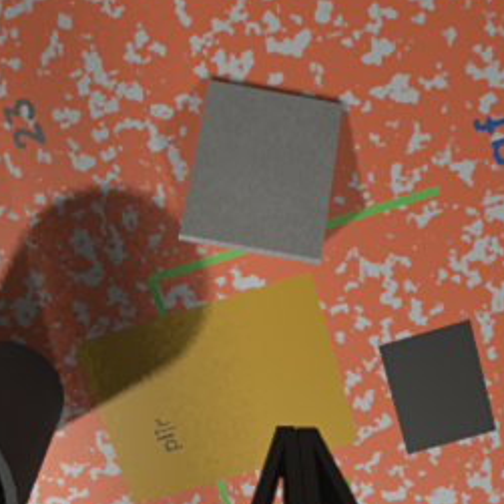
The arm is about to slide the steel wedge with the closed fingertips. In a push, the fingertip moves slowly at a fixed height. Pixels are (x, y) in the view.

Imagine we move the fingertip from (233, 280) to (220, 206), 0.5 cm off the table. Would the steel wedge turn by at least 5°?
Yes
